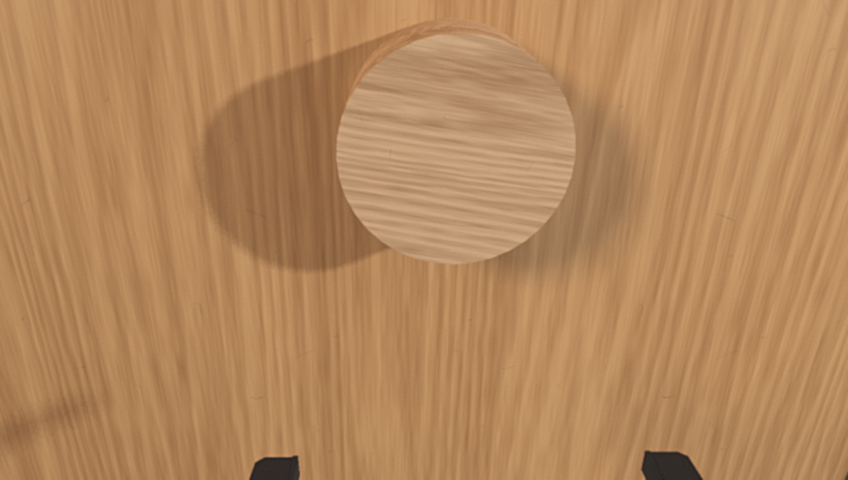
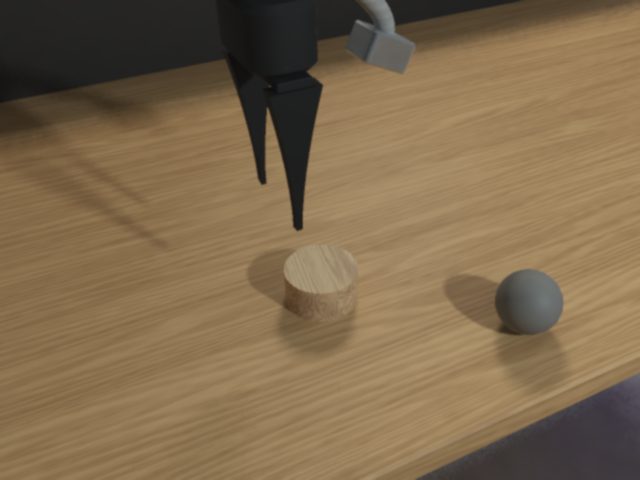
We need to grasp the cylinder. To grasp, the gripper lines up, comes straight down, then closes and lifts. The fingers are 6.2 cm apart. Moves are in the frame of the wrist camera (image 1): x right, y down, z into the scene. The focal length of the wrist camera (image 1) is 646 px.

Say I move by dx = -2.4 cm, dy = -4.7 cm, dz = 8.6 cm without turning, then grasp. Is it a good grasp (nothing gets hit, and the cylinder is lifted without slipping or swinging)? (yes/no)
no
